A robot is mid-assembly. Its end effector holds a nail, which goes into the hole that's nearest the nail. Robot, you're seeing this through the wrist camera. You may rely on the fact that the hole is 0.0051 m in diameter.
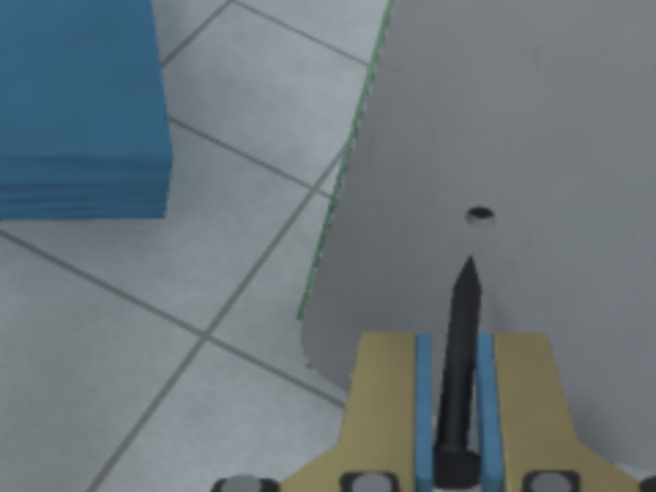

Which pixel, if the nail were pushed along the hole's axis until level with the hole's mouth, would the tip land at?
[475, 217]
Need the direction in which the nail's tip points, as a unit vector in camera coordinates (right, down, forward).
[0.09, -0.71, 0.70]
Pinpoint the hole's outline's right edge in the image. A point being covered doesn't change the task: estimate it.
[495, 219]
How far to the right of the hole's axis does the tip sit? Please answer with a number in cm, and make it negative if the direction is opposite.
-0.1
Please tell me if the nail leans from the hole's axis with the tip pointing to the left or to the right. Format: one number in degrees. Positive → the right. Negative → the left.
-1
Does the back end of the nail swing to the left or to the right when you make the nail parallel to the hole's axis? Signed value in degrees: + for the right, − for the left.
-1
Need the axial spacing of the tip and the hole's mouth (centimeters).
0.9
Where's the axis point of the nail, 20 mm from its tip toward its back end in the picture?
[460, 359]
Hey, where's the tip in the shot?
[470, 257]
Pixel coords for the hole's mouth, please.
[480, 217]
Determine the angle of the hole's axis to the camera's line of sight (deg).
45
